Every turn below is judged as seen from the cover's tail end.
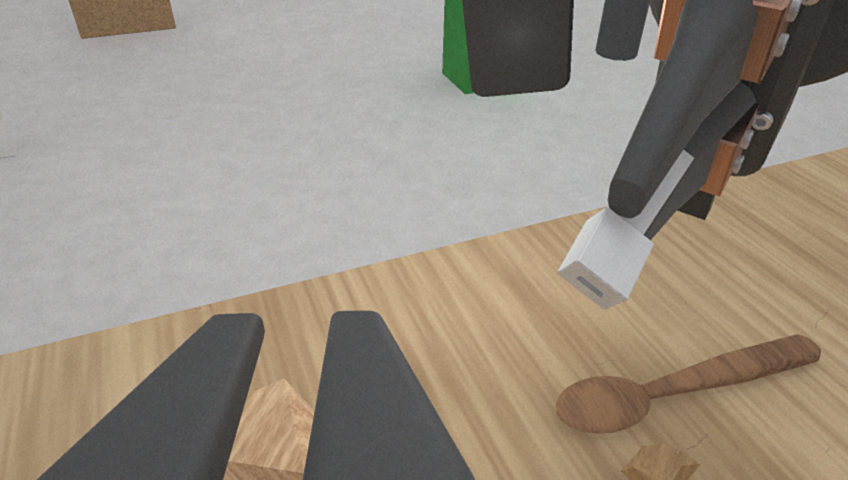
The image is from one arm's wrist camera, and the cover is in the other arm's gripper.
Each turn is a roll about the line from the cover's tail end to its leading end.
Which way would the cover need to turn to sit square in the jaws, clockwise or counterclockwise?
Clockwise
